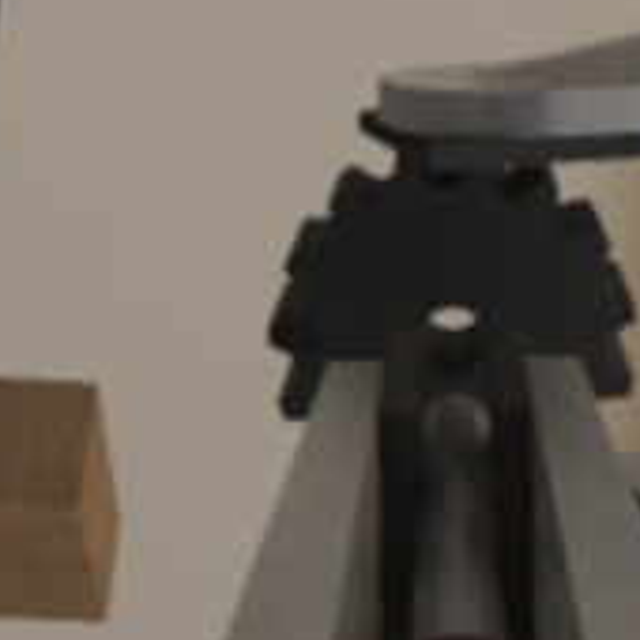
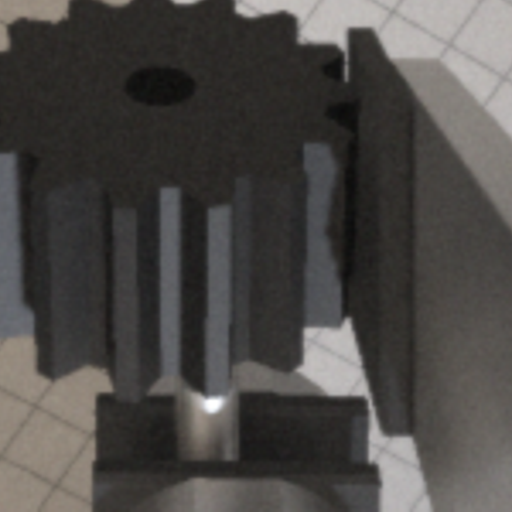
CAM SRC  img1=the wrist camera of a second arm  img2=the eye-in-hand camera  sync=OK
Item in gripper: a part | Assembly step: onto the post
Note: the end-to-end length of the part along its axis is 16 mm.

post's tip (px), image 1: (454, 427)
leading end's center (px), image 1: (453, 342)
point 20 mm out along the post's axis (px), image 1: (453, 357)
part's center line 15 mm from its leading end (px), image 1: (452, 299)
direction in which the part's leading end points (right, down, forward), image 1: [0.01, 0.01, -1.00]
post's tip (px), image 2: (207, 372)
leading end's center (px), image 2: (160, 260)
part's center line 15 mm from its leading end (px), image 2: (159, 94)
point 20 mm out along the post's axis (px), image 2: (209, 158)
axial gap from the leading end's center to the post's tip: 11 mm
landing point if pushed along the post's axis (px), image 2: (161, 371)
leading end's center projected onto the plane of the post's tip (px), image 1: (453, 378)
